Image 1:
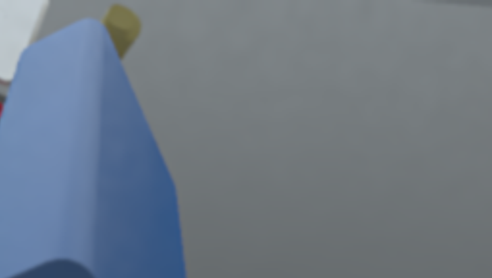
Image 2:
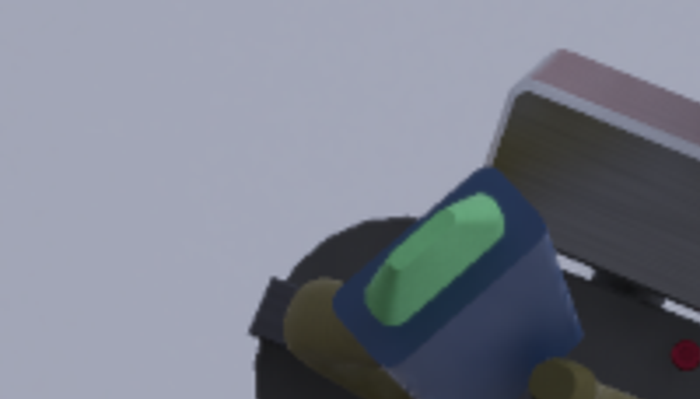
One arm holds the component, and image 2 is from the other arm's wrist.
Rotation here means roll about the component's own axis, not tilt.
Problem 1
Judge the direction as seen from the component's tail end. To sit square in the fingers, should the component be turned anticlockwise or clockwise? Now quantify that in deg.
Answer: clockwise, 26°
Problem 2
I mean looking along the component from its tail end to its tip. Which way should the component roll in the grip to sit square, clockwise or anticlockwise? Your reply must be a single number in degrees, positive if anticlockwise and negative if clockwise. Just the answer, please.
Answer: -26
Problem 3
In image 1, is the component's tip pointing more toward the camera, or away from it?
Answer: away
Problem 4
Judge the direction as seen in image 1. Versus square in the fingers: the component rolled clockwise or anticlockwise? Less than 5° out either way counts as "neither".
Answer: anticlockwise
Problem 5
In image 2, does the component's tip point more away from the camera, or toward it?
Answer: toward
